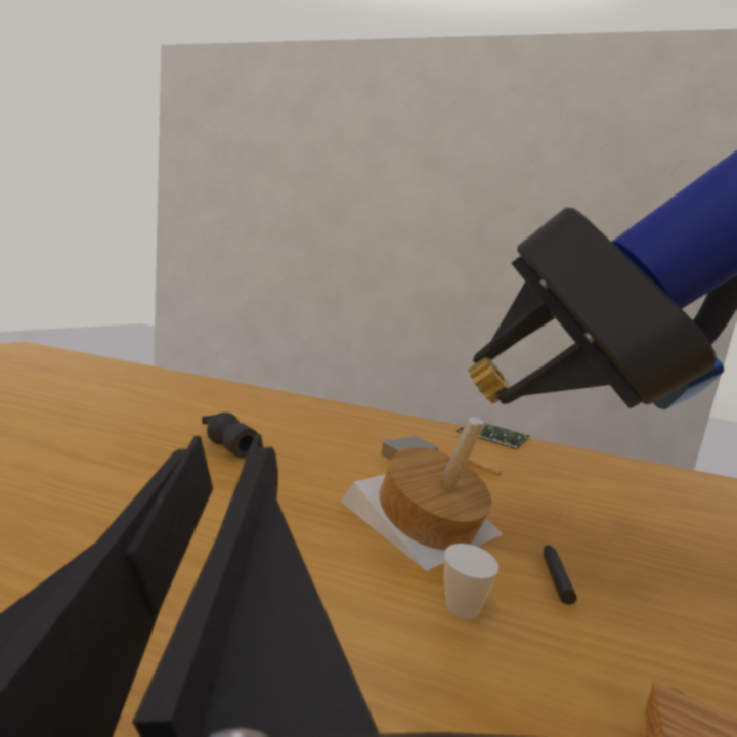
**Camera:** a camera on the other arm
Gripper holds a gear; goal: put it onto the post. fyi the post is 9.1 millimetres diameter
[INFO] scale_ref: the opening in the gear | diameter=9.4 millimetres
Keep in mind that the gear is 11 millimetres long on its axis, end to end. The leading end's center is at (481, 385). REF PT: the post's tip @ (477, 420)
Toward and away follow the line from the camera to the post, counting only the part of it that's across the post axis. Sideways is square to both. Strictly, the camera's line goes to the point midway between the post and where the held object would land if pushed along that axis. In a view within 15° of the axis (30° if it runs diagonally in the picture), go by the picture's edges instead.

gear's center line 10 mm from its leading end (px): (496, 375)
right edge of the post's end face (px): (483, 423)
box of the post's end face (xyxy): [471, 416, 483, 424]
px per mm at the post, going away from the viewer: 0.7
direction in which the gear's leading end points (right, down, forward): [-0.72, 0.58, 0.38]
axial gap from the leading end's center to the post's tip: 1.85 cm
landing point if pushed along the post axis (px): (468, 414)
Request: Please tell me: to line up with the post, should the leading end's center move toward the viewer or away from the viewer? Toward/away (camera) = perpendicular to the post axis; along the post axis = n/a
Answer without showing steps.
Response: toward
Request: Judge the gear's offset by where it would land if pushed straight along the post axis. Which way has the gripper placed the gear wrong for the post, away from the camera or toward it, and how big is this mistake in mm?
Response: Away from the camera, 2.2 mm.
